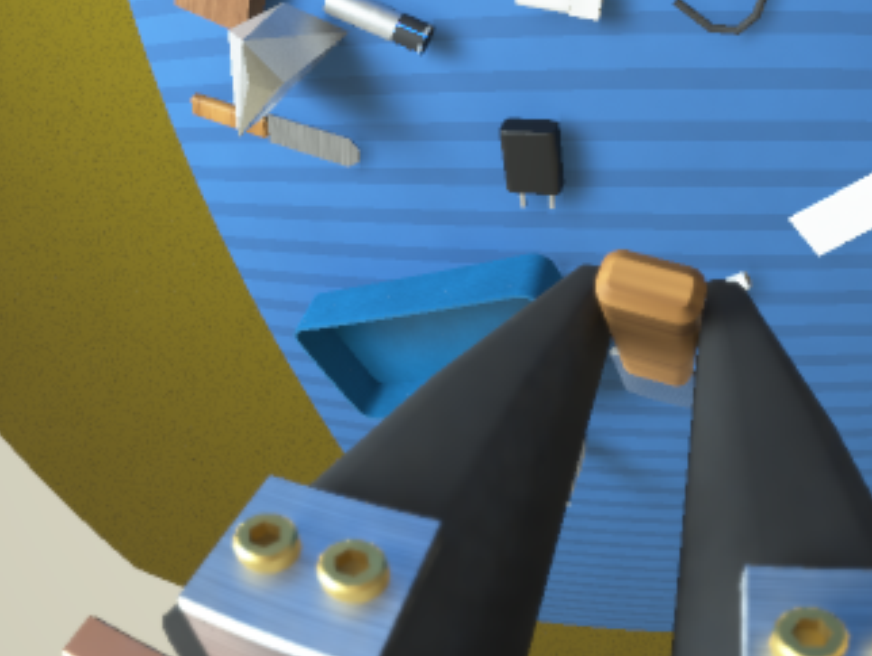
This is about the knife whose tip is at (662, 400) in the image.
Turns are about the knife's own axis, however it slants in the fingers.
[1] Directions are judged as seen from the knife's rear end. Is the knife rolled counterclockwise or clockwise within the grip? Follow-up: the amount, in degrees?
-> Clockwise, 9°

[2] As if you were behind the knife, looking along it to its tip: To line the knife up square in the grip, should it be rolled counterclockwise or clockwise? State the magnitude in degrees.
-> Counterclockwise, 9°

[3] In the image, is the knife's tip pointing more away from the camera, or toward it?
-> Away

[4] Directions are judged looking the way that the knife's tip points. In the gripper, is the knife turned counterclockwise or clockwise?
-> Clockwise
